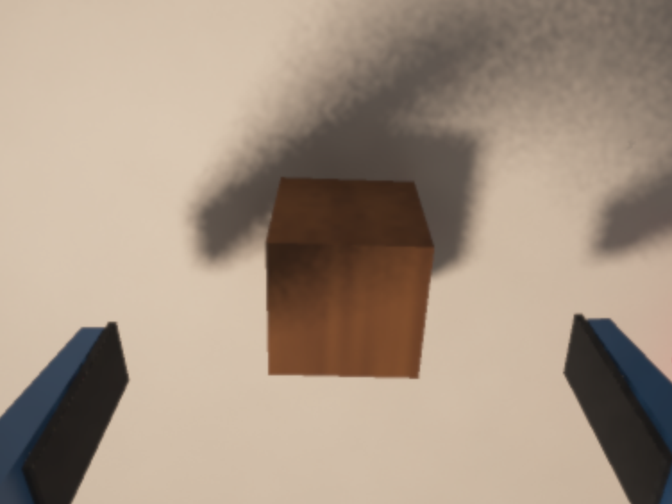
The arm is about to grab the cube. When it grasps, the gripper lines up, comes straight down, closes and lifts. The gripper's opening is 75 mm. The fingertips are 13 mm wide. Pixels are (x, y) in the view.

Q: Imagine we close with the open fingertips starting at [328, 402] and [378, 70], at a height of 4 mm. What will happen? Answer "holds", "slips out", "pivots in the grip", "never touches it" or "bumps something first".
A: holds
